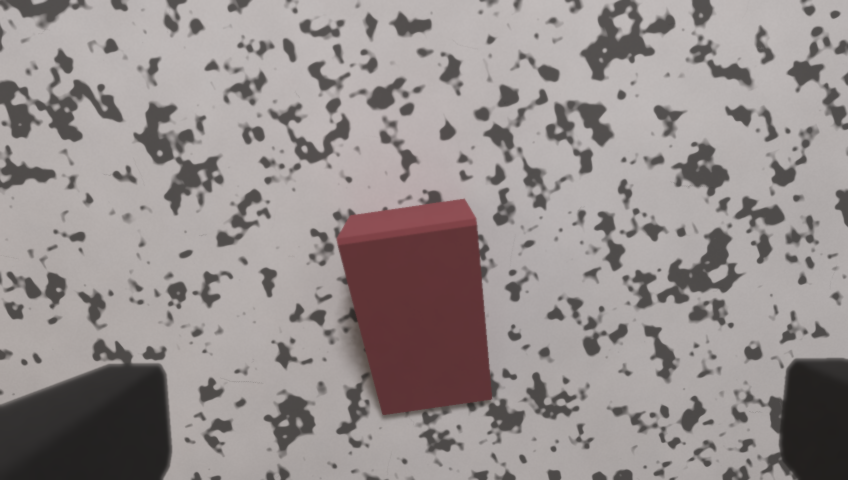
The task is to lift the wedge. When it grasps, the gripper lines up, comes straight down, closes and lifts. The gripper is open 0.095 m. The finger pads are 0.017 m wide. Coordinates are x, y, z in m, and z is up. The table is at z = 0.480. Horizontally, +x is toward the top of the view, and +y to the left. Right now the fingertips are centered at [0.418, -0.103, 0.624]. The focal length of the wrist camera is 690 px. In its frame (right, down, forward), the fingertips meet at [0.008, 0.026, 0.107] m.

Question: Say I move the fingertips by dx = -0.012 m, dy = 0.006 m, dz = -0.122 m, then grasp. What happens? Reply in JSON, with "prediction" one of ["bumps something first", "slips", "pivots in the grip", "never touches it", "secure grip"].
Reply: {"prediction": "secure grip"}

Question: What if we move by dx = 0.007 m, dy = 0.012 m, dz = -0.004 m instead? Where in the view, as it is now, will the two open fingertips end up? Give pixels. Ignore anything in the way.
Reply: [98, 358] and [699, 353]

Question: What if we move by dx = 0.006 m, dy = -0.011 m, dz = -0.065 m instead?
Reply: [303, 275] and [688, 273]
